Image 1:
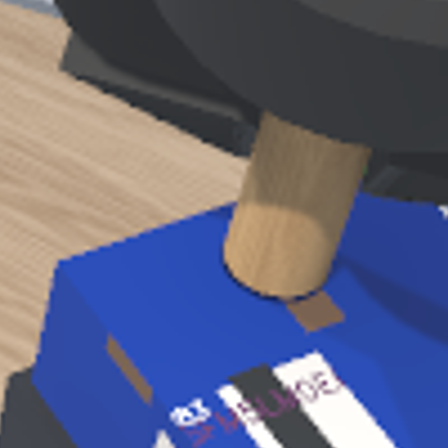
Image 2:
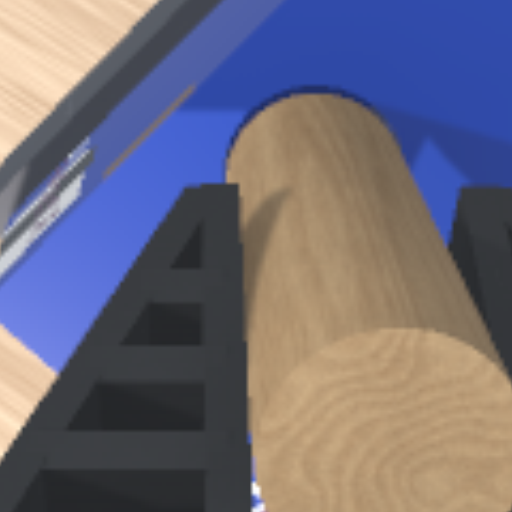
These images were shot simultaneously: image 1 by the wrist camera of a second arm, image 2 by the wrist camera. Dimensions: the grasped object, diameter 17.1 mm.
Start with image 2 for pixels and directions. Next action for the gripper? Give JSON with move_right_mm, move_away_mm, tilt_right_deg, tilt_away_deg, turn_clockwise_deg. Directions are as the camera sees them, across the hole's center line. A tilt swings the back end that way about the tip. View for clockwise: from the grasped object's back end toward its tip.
{"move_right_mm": 0.1, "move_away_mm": -0.2, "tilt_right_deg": 0, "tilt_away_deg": 0, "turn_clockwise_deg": 0}
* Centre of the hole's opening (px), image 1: (274, 262)
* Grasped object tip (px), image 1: (276, 257)
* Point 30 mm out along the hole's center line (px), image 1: (319, 126)
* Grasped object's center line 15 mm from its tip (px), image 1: (297, 191)
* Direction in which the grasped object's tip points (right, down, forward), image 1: [-0.10, 0.65, 0.76]
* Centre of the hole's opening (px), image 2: (314, 173)
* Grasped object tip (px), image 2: (315, 179)
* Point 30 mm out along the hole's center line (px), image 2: (343, 277)
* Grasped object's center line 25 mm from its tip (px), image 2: (339, 264)
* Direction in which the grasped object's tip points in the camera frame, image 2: [0.00, -0.37, 0.93]
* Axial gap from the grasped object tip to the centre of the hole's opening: 0.001 m
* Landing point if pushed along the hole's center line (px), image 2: (314, 175)
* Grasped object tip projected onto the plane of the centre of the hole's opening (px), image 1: (274, 262)

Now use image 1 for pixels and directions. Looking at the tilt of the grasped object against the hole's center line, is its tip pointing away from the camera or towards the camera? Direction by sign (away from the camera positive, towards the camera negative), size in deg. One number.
0
